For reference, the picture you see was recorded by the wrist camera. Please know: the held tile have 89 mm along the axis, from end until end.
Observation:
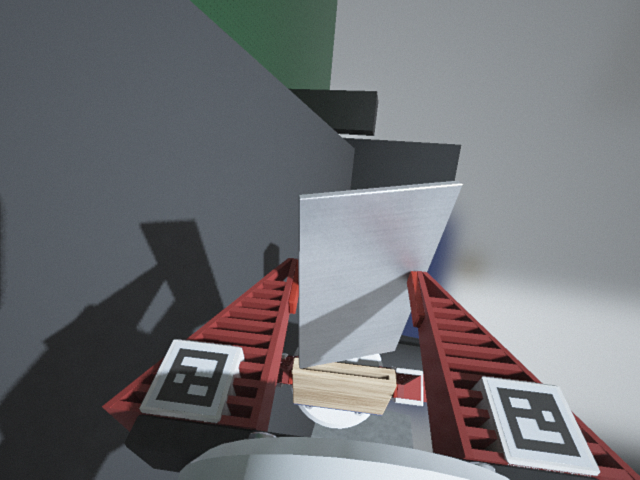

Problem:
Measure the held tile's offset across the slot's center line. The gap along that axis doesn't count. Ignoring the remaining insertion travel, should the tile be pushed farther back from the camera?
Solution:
Yes.
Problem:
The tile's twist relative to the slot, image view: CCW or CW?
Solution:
CCW
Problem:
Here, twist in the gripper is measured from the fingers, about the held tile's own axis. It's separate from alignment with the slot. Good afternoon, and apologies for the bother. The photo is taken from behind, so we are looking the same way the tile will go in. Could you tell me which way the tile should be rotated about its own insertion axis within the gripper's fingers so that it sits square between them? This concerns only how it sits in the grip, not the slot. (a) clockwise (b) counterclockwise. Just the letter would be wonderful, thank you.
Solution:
a
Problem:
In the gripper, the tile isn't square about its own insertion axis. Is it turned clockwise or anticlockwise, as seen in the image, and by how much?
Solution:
anticlockwise, 18°
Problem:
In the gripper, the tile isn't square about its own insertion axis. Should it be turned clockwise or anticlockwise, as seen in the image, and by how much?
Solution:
clockwise, 18°
